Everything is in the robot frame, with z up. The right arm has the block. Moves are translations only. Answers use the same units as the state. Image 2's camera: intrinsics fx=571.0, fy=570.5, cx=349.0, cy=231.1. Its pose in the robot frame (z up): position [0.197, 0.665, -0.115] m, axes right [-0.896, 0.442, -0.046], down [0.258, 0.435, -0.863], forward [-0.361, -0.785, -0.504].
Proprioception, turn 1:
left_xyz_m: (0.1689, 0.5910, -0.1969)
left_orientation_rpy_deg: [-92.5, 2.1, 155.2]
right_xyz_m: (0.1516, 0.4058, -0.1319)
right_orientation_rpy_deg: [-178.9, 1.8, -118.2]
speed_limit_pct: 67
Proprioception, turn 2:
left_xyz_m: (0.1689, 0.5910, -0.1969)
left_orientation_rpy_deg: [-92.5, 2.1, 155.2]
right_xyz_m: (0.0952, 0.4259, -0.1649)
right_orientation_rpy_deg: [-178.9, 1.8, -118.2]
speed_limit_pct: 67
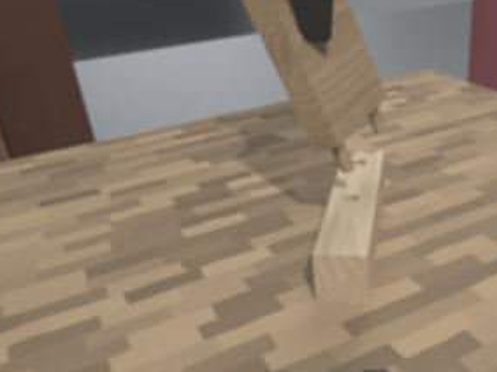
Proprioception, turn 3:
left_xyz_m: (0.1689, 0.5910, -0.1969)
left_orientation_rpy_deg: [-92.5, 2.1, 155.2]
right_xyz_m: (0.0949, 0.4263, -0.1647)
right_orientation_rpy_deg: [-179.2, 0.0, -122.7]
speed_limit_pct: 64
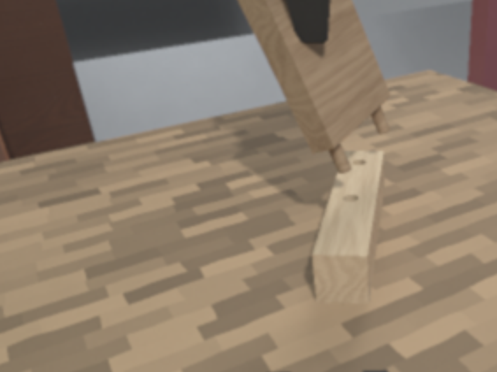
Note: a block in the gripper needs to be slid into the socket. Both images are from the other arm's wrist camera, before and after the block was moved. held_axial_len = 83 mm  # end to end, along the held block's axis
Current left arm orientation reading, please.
[-92.5, 2.1, 155.2]
